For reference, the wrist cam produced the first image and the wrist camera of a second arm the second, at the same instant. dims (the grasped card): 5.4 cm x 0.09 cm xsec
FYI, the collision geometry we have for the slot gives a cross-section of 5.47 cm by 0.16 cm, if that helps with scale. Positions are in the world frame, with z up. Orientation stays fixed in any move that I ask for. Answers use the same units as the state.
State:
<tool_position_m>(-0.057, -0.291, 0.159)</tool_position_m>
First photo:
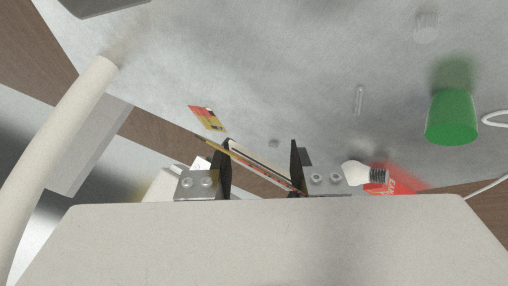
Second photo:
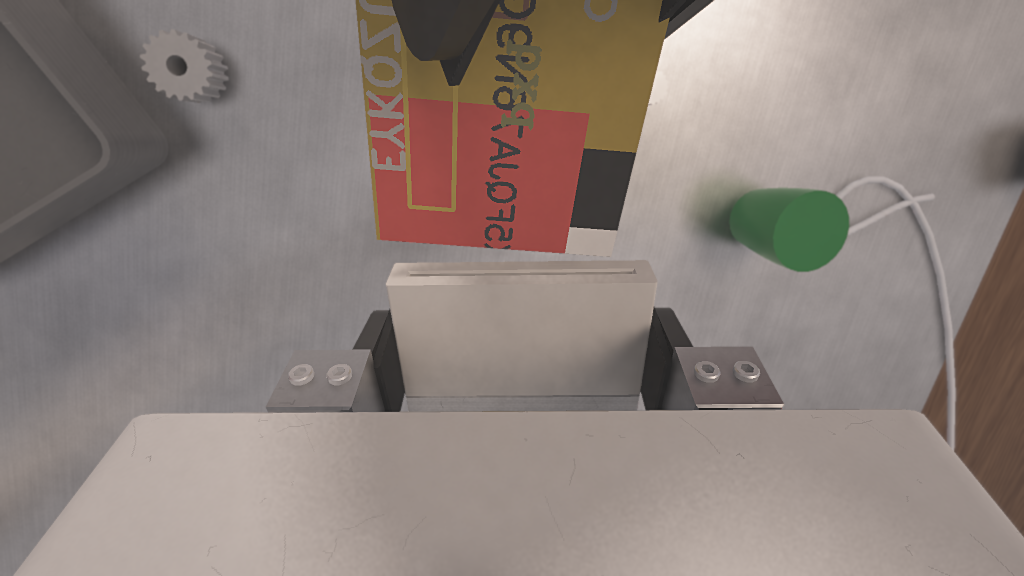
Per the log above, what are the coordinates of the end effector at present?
(-0.057, -0.291, 0.159)
